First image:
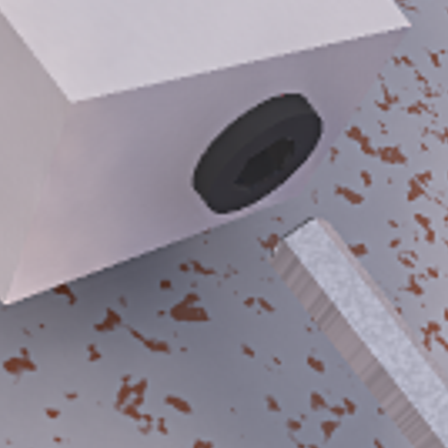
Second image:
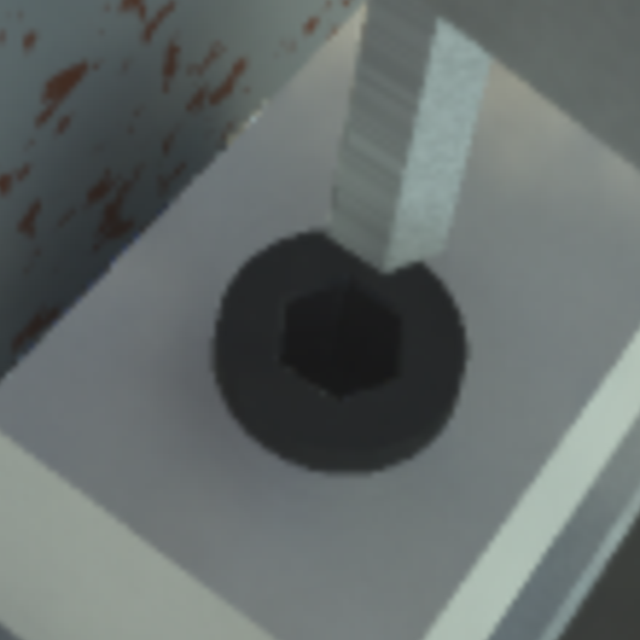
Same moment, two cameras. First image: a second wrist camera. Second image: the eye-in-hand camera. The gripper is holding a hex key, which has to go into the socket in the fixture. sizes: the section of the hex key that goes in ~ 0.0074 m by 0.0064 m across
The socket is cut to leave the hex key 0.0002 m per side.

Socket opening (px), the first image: (266, 165)
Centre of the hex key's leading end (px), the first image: (295, 237)
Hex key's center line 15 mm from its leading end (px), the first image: (388, 356)
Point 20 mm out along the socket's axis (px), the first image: (386, 323)
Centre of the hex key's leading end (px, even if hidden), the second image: (386, 220)
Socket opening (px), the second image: (342, 335)
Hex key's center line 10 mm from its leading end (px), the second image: (410, 110)
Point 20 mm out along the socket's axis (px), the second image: (389, 118)
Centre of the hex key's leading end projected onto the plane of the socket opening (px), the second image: (368, 302)
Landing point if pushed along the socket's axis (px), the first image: (245, 172)
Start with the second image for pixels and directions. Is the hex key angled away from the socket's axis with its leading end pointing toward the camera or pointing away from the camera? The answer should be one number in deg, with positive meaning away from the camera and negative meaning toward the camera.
+1
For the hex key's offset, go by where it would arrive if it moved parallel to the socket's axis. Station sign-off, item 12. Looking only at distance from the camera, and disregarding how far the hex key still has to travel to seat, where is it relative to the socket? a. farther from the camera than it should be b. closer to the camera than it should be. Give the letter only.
a
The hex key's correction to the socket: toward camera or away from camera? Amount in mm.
Toward camera, 3 mm.
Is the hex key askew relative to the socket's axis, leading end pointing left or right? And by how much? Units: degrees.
0°
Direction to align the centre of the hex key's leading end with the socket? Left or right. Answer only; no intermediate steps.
Left
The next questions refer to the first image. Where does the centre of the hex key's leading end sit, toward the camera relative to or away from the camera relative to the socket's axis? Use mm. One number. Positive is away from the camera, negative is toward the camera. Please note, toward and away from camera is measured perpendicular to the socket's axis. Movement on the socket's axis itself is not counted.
-2
